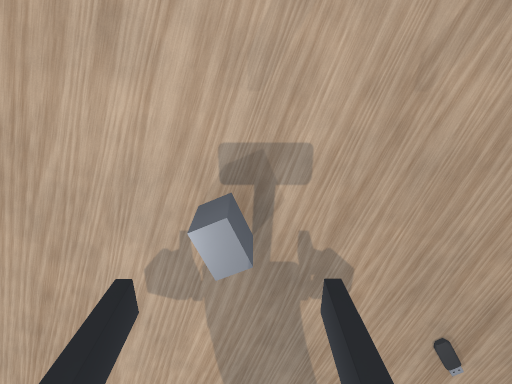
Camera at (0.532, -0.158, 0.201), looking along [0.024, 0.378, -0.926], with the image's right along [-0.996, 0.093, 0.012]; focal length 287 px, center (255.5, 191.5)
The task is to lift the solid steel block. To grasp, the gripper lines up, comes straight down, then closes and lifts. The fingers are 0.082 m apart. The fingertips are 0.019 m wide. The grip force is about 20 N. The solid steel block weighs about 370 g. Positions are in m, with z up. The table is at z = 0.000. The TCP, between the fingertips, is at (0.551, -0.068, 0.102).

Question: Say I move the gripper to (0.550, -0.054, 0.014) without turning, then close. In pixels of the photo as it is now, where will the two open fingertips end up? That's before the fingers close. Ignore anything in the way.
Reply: (186, 226) and (296, 226)

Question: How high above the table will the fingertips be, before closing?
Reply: 0.014 m

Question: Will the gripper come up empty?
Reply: No
